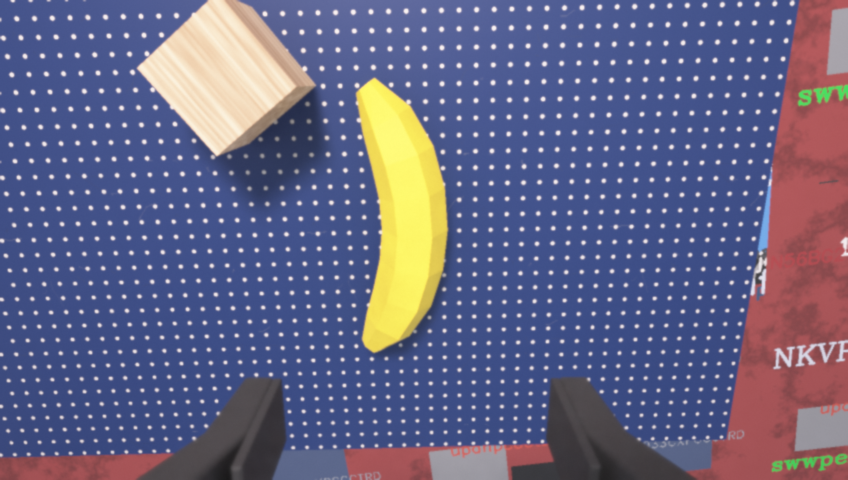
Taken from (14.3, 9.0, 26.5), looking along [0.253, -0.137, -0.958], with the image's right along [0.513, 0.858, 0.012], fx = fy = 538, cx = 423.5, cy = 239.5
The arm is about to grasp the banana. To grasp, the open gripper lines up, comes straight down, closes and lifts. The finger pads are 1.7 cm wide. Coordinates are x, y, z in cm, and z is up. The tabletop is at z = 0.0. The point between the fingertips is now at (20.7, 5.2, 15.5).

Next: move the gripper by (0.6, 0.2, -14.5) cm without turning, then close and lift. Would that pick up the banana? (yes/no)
yes

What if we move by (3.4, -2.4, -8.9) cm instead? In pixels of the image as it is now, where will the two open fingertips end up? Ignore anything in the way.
(336, 370) and (485, 370)

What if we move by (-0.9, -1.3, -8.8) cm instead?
(297, 274) and (456, 275)
